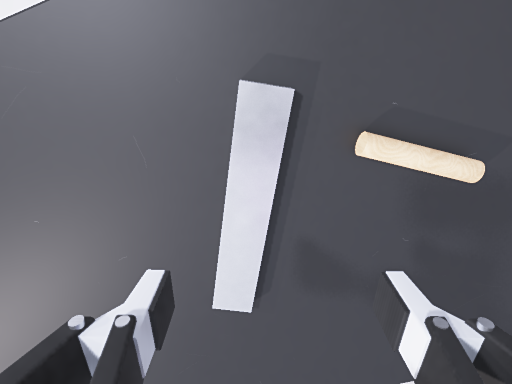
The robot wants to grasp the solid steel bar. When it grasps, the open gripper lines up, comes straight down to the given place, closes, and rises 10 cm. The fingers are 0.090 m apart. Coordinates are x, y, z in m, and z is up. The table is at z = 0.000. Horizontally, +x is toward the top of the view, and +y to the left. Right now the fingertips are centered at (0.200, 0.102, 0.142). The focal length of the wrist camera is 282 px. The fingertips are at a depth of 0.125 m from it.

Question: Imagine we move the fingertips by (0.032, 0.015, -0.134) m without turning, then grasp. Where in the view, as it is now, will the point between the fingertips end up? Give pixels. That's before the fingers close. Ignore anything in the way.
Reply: (246, 143)

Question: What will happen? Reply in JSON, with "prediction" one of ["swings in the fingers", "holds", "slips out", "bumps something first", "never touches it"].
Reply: {"prediction": "swings in the fingers"}

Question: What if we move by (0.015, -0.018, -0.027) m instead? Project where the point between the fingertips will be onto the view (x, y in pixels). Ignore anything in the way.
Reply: (307, 228)

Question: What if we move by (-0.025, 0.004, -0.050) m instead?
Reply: (263, 263)
